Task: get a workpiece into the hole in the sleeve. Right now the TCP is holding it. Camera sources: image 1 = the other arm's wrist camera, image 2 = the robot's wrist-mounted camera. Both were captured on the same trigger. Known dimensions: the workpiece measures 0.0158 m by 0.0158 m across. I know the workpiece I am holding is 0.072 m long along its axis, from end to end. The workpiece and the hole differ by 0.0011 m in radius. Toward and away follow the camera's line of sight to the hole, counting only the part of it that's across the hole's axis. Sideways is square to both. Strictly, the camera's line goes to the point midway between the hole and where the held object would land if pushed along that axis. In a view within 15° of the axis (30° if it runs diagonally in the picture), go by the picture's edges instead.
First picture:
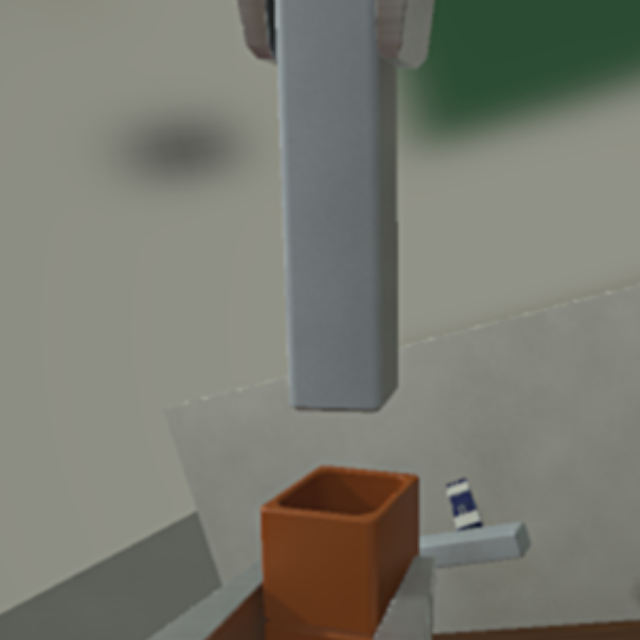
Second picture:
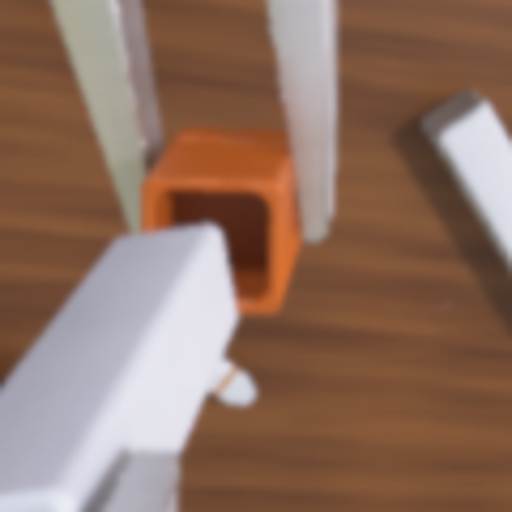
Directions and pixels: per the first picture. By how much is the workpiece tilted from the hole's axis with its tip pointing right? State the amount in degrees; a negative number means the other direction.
0

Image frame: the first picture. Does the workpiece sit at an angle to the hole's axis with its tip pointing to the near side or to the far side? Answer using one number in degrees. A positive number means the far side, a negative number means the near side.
1

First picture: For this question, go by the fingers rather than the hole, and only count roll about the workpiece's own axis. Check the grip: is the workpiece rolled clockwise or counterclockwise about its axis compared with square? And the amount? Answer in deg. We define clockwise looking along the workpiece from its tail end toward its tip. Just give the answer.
counterclockwise, 11°

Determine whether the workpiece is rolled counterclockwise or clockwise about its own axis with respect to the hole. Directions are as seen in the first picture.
counterclockwise

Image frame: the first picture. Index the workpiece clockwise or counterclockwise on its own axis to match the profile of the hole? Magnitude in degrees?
clockwise, 11°

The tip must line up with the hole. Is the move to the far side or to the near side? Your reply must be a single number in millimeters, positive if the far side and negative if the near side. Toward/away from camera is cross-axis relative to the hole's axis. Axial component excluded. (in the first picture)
2.4

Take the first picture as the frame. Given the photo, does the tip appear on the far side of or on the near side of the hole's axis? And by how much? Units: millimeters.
near side, 2.4 mm
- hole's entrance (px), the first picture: (345, 489)
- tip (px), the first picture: (347, 399)
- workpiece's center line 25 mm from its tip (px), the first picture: (344, 259)
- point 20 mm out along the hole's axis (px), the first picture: (343, 385)
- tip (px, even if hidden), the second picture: (175, 280)
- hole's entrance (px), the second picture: (210, 247)
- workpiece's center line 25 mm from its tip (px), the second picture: (131, 356)
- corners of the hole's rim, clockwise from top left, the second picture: (152, 190), (269, 194), (267, 303), (152, 299)
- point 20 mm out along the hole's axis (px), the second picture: (184, 299)
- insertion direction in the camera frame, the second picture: [-0.01, -0.18, 0.98]
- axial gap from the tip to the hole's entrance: 17.9 mm
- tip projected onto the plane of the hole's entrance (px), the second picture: (200, 235)
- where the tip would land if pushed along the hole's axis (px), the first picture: (348, 494)

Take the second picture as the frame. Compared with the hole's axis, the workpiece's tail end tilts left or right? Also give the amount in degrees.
left, 1°
